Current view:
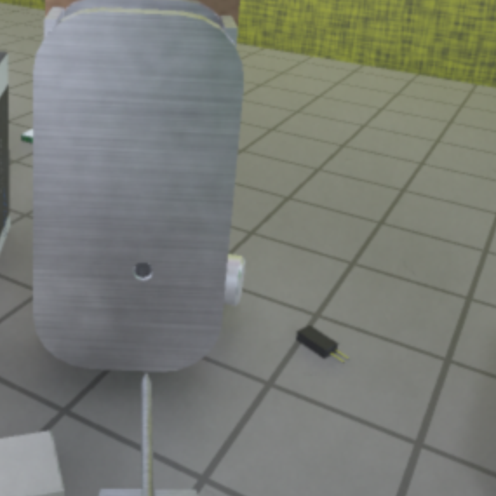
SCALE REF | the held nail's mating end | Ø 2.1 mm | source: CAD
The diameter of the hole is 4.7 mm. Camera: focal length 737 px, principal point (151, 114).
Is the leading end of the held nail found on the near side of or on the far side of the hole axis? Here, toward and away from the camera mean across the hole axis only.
Near side
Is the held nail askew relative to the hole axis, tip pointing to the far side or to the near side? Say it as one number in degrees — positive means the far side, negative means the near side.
1
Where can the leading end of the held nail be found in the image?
(146, 373)
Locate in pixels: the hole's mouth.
(143, 270)
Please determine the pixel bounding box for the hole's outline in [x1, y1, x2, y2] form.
[134, 263, 151, 278]
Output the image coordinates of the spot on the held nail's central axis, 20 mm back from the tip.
(146, 444)
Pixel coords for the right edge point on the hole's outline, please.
(151, 271)
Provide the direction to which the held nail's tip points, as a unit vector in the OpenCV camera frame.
[-0.01, -0.31, 0.95]
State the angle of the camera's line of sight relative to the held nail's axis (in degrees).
37°
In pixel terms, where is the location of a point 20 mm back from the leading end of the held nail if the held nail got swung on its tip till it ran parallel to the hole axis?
(145, 445)
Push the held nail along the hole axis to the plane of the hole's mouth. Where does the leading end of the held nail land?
(147, 264)
